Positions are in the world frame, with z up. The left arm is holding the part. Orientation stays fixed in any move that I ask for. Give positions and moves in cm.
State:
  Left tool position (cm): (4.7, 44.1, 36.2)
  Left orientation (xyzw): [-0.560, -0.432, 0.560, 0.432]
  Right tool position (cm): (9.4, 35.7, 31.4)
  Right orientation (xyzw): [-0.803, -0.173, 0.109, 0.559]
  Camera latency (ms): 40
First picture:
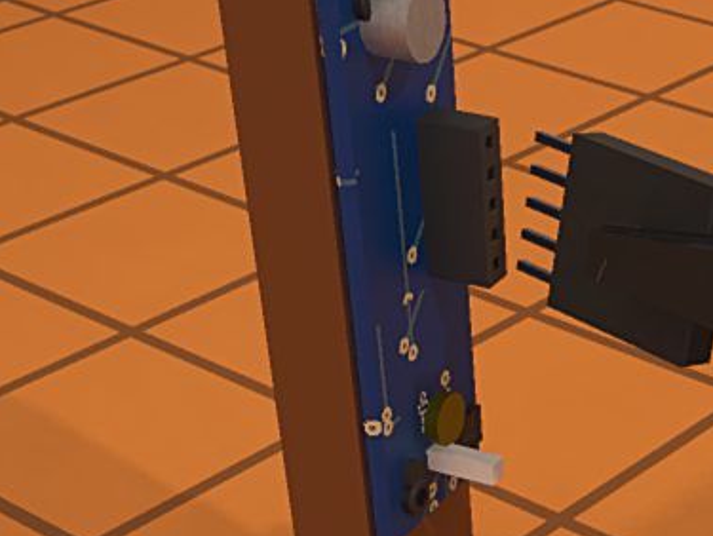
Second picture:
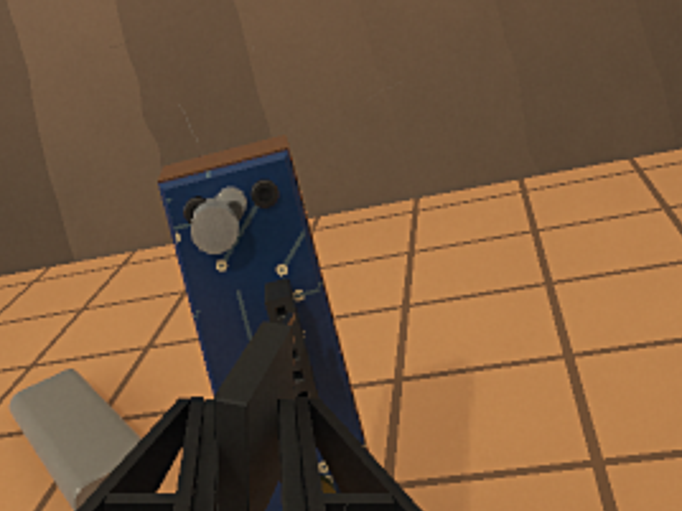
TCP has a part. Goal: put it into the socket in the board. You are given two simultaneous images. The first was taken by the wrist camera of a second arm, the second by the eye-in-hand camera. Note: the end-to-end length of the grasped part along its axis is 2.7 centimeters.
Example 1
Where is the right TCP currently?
(9.4, 35.7, 31.4)
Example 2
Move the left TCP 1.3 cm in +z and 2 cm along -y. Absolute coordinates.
(4.7, 42.1, 37.5)
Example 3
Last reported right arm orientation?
[-0.803, -0.173, 0.109, 0.559]
